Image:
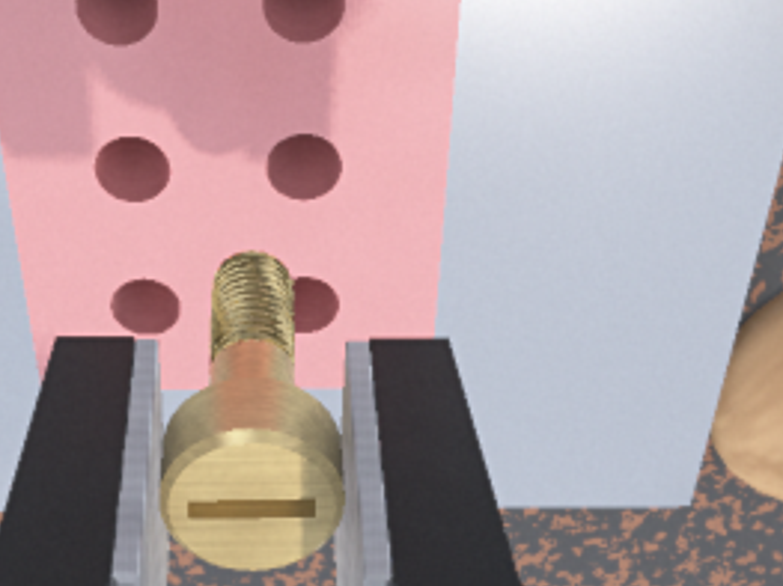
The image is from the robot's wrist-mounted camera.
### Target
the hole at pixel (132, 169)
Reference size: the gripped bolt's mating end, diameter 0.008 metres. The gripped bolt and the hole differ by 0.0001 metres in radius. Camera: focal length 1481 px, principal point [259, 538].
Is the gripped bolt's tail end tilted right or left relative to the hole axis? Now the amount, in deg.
0 degrees
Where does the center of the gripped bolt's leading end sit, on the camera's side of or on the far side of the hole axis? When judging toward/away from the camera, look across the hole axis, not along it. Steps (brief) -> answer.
Tip at [252, 283], hole at [132, 169]
Gap along the axis ≈ 20.3 mm
Pushed straight in, it lands at [254, 169]
Its miss has a component of 11.6 px towards the camera
Scale that way ≈ 8.08 px/mm
Offset = 11.6 / 8.08 = 1.4 mm
So: Camera's side
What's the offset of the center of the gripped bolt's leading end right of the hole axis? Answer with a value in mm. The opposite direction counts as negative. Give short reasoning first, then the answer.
Tip at [252, 283], hole at [132, 169]
Gap along the axis ≈ 20.3 mm
Pushed straight in, it lands at [254, 169]
Its miss has a component of 121.9 px right
Scale that way ≈ 9.33 px/mm
Offset = 121.9 / 9.33 = 13.1 mm
So: 13.1
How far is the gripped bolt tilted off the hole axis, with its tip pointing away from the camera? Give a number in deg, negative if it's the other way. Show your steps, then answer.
If it were straight, the gripped bolt would be seen about 37° from end-on
It's seen about 32° from end-on
Its tail end leans 37 - 32 = 5° towards the camera, so its tip points away from the camera
So: 5
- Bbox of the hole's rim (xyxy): [94, 136, 170, 202]
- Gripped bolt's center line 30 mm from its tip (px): [251, 479]
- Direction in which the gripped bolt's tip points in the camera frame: [0.00, -0.67, 0.74]
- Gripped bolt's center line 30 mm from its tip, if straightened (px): [247, 499]
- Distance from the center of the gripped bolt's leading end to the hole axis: 13.1 mm
